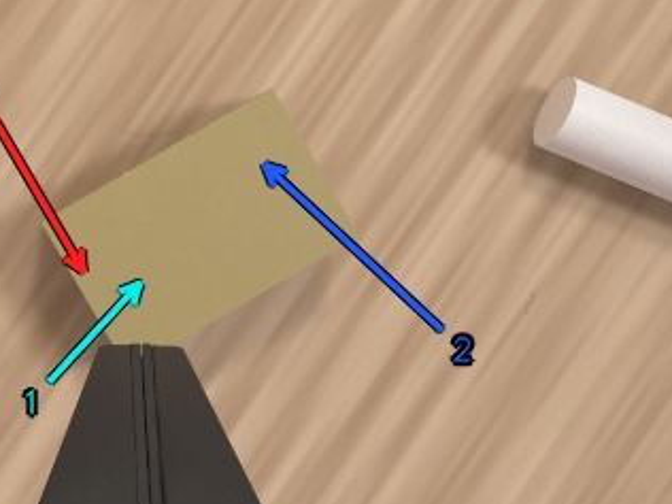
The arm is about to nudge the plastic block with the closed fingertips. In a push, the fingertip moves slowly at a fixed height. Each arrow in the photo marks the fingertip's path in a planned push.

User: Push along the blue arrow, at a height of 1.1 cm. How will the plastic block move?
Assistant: It slides, and turns counterclockwise by about 35° (seen from above).
